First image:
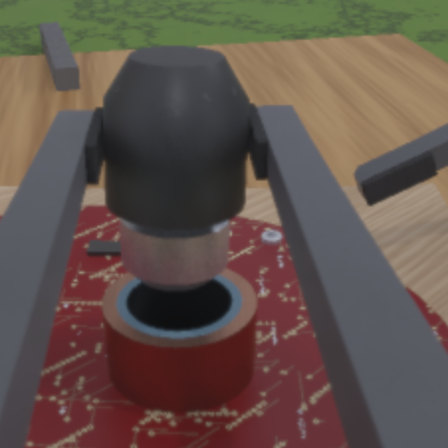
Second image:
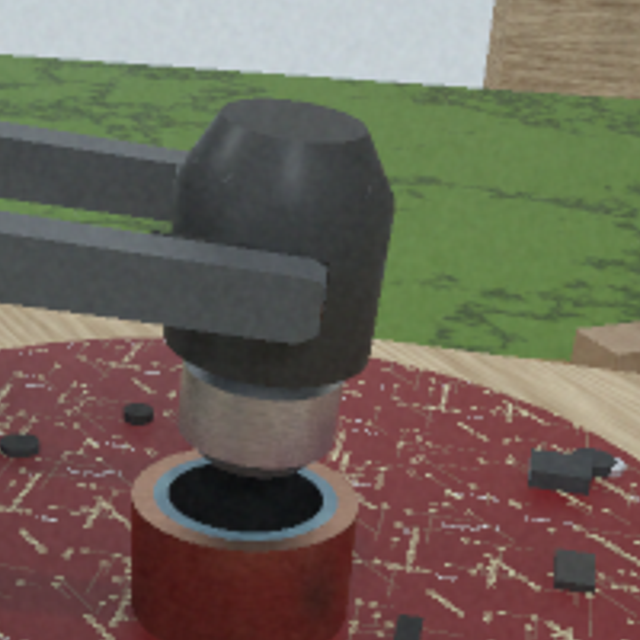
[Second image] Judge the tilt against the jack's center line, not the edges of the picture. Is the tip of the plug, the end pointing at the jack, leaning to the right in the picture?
No
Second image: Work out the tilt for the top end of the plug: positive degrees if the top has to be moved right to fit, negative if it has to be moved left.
-3°
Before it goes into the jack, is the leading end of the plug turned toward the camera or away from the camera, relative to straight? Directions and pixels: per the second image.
away
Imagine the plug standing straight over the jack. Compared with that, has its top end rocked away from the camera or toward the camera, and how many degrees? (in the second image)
Toward the camera, 2 degrees.
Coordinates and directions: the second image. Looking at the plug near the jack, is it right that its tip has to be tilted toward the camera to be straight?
Yes
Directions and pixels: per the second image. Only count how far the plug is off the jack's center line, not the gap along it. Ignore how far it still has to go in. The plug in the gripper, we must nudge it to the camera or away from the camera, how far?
To the camera, 1 mm.
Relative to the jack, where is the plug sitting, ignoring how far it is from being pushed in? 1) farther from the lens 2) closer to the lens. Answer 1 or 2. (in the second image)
1
